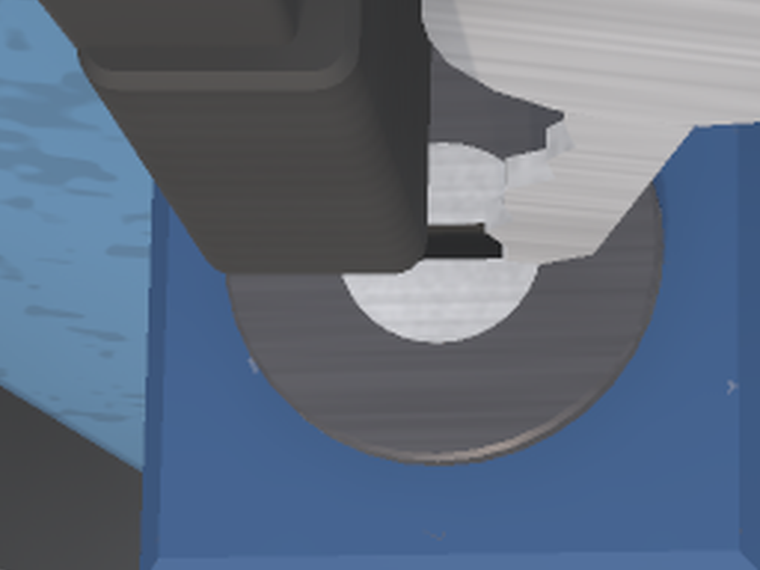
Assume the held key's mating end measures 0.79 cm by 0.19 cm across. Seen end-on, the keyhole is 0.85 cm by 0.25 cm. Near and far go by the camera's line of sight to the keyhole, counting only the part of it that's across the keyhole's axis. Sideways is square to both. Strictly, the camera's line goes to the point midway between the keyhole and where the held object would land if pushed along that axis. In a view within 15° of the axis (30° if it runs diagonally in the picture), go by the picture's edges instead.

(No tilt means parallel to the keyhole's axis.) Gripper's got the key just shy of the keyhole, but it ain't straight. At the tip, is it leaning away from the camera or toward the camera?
Away
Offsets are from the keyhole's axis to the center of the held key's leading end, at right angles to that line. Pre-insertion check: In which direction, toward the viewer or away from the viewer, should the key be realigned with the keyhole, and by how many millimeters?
Away from the viewer, 3.9 mm
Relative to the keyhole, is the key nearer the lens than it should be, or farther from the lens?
Nearer
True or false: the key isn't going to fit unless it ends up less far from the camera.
False
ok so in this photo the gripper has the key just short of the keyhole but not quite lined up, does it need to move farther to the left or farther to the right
farther to the left
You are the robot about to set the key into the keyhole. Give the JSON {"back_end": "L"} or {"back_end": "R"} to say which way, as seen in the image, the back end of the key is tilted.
{"back_end": "R"}
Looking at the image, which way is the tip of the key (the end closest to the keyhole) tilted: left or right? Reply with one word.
left
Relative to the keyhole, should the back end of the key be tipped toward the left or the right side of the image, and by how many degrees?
Toward the left side, 17 degrees
